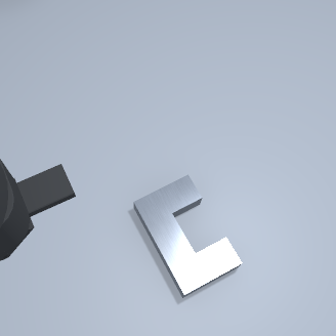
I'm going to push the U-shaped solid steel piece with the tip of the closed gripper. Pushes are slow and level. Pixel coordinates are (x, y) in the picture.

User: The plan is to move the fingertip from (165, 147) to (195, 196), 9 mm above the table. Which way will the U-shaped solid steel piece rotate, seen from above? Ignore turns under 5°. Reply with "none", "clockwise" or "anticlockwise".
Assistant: clockwise

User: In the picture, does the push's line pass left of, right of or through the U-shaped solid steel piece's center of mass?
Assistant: Right of it

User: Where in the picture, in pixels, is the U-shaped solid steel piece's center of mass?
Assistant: (181, 236)

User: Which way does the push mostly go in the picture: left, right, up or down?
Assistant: down
